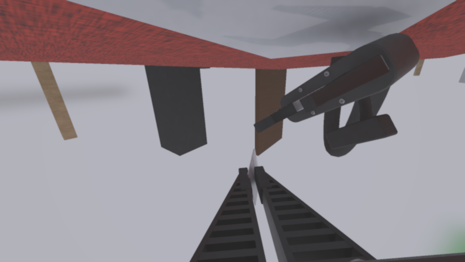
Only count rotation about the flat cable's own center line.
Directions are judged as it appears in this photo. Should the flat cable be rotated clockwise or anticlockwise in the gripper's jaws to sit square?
Clockwise
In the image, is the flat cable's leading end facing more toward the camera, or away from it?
Away
